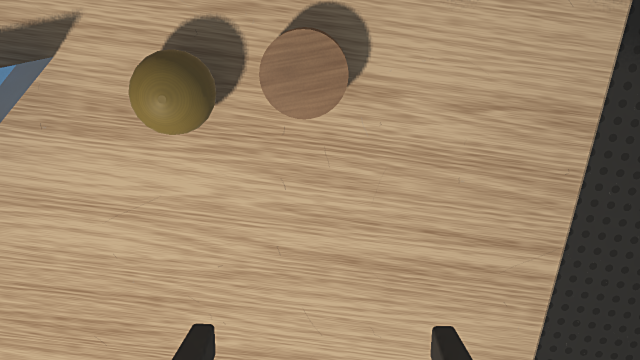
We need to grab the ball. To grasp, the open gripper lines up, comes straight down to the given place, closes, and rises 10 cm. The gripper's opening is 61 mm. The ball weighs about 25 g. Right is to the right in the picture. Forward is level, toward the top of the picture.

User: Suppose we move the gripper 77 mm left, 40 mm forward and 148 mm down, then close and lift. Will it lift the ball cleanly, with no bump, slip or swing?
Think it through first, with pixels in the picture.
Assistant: Open fingertips: [111, 107] and [232, 108]
Their height above the table: 26 mm
Way in: clear.
The fingers overlap it by 17 mm from their tips.
Width at the pads: 40 mm
Once gripped, the pads press on it about 15° from head-on.
Weight: about 25 g
Center of mass: [173, 92], 7 mm horizontally from the middle of where it's gripped
The pads can hold that.
Answer: Yes

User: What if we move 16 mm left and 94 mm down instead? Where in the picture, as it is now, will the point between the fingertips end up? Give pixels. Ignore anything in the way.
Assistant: [286, 221]

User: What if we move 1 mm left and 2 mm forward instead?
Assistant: [320, 334]
